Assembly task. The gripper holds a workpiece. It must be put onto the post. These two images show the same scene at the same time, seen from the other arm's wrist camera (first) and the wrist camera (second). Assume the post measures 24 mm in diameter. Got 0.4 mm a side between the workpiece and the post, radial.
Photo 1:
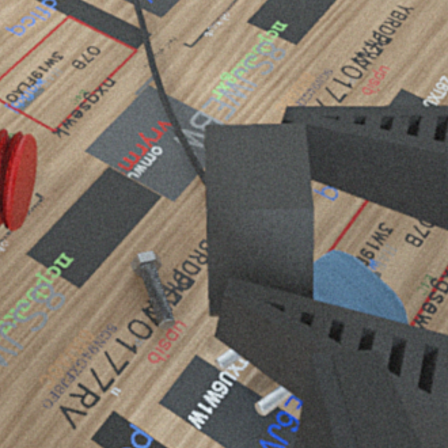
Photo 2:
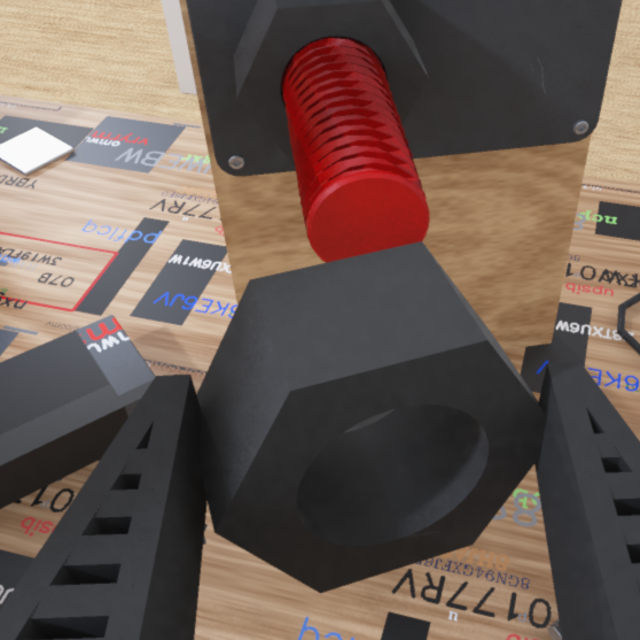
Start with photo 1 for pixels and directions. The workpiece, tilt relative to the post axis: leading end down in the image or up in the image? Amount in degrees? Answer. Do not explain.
Down, 10.0°
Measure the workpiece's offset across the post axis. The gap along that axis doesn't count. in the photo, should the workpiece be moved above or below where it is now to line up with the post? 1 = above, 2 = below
1
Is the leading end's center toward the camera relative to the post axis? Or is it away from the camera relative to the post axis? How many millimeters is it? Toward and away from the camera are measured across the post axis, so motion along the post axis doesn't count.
Toward, 13 mm
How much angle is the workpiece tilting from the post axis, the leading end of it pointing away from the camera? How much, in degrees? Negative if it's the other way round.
-2.5
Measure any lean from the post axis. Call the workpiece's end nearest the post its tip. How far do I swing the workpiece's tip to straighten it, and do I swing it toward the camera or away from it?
2.5°, away from the camera
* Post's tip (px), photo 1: (25,182)
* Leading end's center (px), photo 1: (206,223)
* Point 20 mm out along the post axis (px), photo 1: (109,197)
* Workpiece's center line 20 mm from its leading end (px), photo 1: (302,222)
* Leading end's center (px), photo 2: (346,371)
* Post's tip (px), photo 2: (369,227)
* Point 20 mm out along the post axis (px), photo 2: (387,300)
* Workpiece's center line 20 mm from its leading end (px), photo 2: (394,477)
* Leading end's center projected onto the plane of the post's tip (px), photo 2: (313,191)
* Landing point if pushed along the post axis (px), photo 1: (12,190)
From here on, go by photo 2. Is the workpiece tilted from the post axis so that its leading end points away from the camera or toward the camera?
Away
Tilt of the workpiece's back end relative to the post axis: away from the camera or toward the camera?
Toward
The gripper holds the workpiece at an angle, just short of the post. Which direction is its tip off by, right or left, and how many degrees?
Left, 9.9 degrees
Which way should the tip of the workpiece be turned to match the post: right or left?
Right
